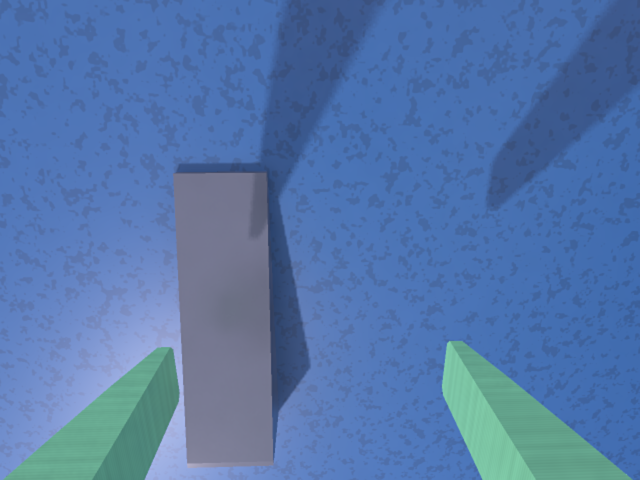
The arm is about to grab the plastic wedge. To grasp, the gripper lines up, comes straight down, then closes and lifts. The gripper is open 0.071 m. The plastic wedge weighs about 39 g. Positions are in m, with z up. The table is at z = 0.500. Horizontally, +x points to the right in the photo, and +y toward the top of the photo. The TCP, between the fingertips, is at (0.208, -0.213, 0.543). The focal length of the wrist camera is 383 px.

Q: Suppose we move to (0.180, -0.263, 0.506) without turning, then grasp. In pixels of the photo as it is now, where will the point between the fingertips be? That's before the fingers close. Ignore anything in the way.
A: (240, 418)

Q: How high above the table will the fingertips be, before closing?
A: 0.006 m

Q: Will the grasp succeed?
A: Yes

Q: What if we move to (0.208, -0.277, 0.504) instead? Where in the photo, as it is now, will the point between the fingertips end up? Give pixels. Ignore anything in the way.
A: (312, 438)

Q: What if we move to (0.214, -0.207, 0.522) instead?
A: (331, 311)

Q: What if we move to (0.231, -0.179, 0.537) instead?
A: (399, 240)

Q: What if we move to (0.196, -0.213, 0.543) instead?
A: (266, 371)
